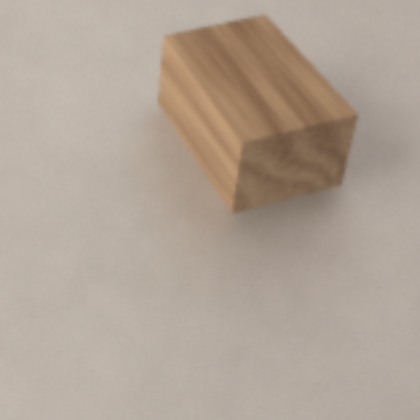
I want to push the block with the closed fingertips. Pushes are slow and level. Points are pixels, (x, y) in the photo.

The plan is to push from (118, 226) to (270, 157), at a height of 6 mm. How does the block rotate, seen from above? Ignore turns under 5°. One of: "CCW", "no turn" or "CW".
CCW
